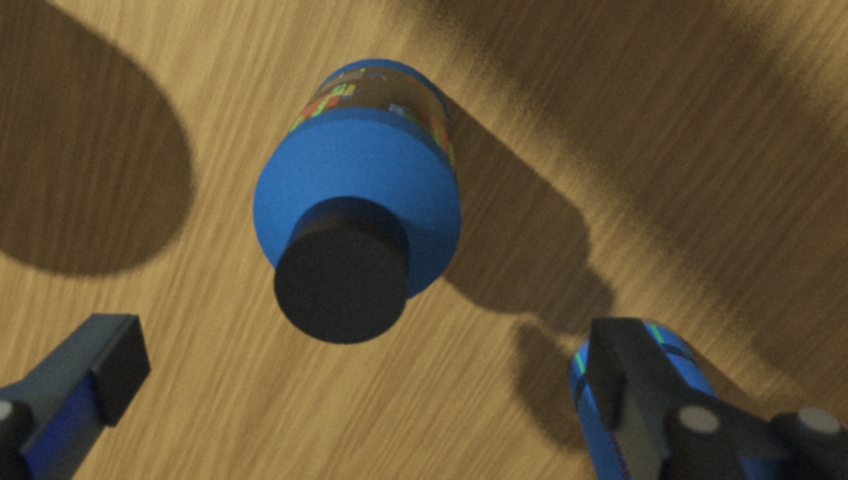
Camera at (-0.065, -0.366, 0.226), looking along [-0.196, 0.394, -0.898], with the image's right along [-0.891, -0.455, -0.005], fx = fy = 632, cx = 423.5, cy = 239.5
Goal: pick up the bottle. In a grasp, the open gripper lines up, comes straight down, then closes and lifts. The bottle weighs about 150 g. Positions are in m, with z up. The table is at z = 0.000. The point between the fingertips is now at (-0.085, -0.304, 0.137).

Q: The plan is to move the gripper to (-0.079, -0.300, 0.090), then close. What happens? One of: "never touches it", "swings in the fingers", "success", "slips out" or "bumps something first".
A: success

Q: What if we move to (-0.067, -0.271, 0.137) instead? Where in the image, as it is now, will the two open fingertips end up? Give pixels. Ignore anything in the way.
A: (2, 436) and (407, 439)

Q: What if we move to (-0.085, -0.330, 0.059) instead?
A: (290, 100) and (575, 101)

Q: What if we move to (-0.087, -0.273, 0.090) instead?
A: (190, 328) and (484, 330)
